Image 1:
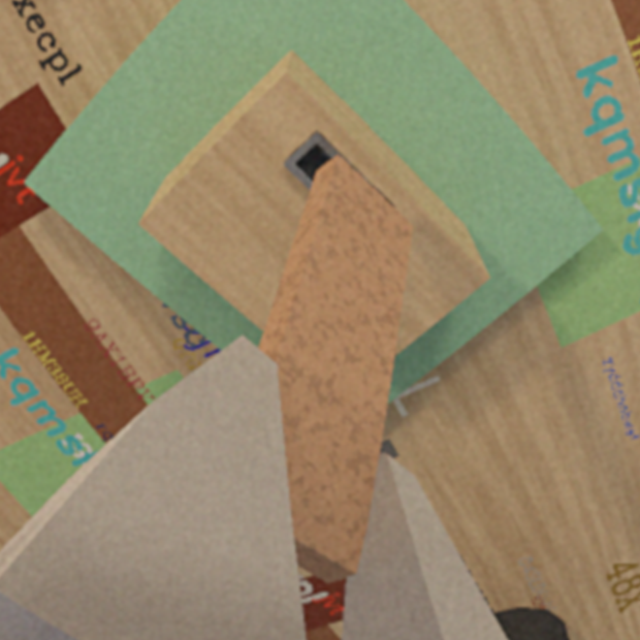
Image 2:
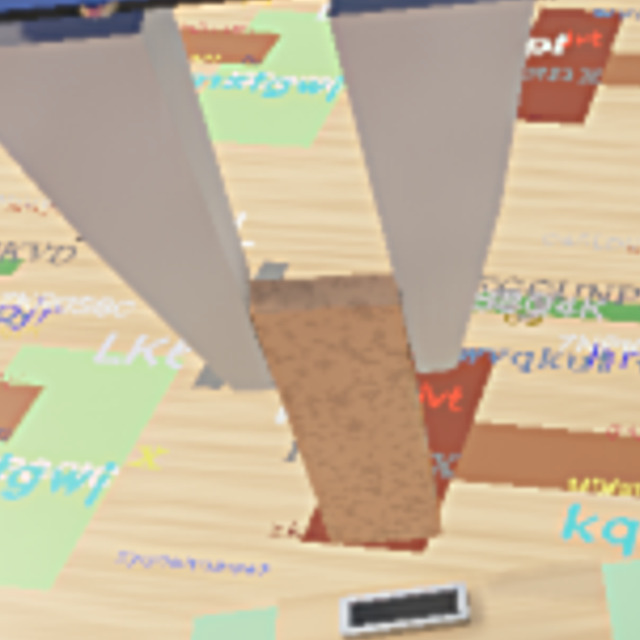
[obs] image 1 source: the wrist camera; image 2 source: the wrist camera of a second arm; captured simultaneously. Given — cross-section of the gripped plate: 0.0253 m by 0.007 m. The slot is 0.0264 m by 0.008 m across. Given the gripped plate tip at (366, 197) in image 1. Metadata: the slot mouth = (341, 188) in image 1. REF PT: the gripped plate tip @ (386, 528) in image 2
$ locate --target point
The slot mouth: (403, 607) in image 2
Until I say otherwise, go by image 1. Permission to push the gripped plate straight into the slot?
No. Swing the gripped plate's back end 13° right and 14° closer to the camera, pivoting on its tip. Move the gripped plate 6 mm left and 4 mm farther from the camera. Then push it straight in.
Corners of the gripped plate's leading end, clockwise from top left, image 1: (317, 170), (338, 154), (413, 224), (391, 238)
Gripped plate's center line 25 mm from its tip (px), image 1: (350, 268)
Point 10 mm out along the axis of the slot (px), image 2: (395, 579)
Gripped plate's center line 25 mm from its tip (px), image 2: (372, 475)
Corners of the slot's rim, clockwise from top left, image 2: (348, 602), (457, 588), (458, 612), (348, 627)
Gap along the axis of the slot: 20 mm
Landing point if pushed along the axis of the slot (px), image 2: (403, 587)
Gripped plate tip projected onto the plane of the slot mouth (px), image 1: (361, 171)

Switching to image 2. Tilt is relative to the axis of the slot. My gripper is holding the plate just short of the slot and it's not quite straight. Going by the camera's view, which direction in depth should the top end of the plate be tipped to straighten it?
Away from the camera

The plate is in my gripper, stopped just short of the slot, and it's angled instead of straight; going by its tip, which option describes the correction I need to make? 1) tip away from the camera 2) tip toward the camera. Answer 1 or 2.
2
